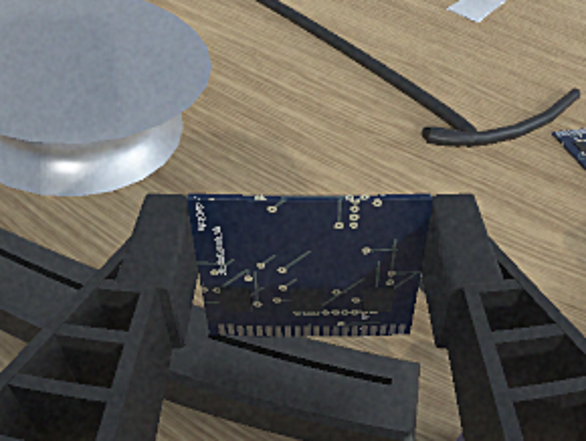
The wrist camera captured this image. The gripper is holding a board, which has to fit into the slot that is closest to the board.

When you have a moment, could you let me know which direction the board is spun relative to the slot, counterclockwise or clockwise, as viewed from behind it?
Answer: Counterclockwise
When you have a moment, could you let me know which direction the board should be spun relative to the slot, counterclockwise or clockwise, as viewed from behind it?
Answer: Clockwise
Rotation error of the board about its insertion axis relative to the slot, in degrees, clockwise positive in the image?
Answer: -10.3
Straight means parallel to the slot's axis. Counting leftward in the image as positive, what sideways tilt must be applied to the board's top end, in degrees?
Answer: -11.8°
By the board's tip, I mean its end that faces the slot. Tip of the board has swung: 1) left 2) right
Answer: 2
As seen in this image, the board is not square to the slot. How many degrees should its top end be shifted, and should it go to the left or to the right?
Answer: 11.8 degrees, to the right
